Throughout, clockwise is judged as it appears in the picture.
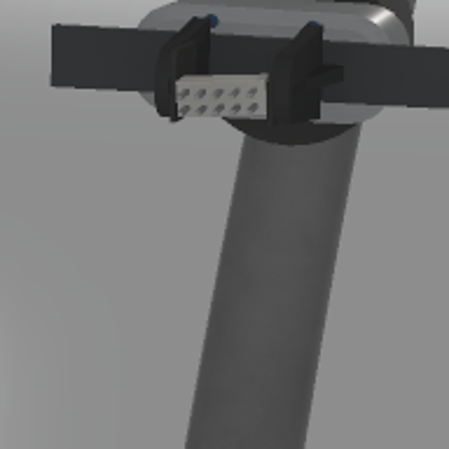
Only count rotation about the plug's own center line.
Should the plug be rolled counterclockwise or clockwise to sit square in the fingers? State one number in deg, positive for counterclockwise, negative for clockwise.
-4
